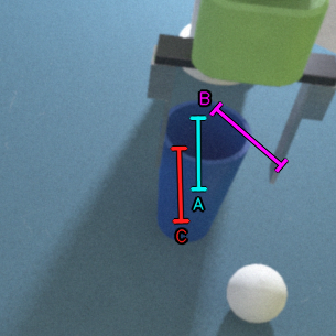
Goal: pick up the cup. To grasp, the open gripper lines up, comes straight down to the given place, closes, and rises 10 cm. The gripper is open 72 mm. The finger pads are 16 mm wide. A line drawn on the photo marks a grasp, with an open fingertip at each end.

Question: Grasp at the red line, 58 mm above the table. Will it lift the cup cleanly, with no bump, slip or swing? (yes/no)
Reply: no
